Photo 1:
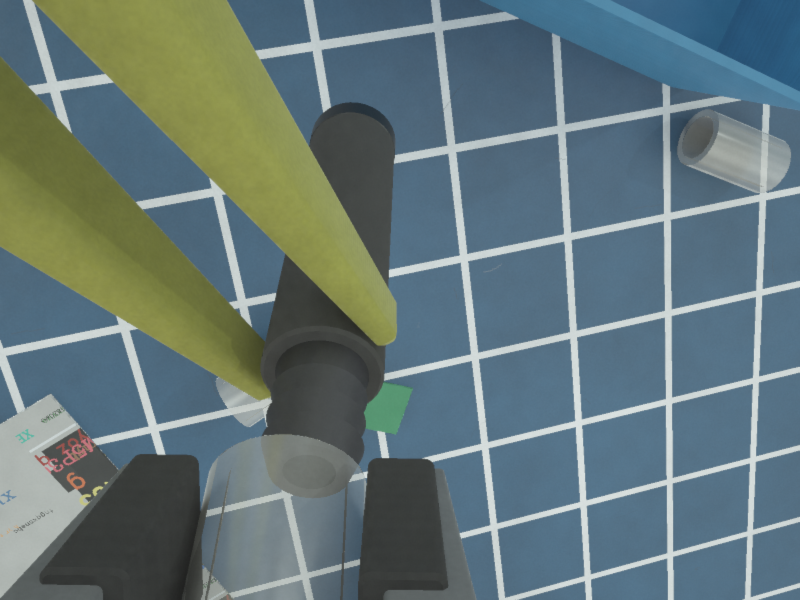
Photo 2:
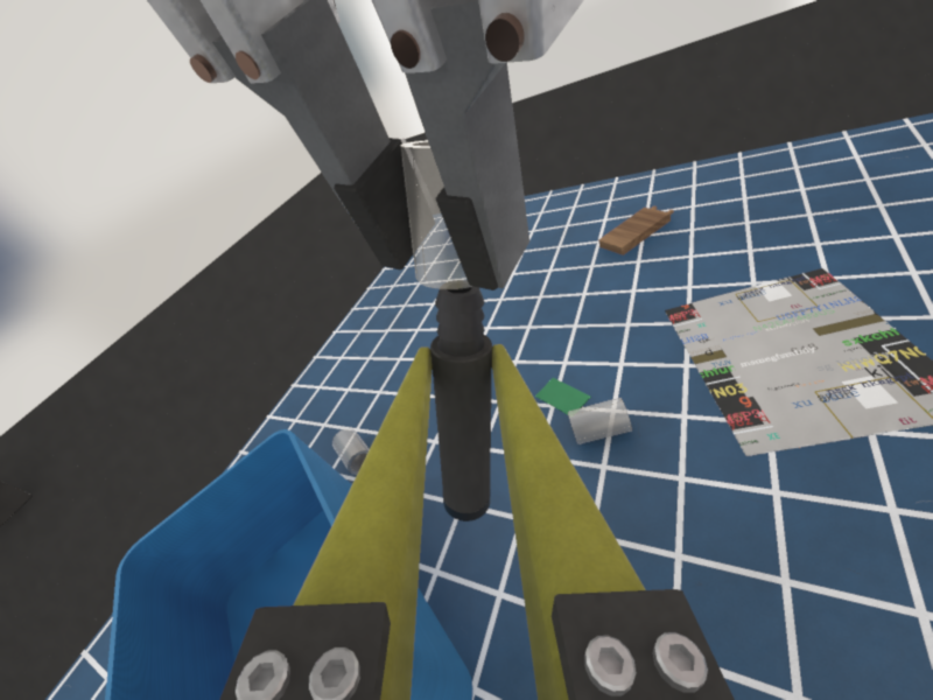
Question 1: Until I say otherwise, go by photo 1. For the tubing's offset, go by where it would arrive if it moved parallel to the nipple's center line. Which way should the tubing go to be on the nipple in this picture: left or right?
right
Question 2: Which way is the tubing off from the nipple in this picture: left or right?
left
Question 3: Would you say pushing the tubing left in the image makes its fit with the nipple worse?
Yes
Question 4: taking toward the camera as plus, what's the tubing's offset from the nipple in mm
+5 mm
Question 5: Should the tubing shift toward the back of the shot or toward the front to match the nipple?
Toward the back
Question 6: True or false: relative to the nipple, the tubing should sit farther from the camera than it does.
True
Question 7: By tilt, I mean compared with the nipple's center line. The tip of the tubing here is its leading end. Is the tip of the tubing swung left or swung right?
It's swung left.
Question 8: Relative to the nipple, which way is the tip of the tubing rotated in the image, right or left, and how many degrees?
Left, 1.9 degrees
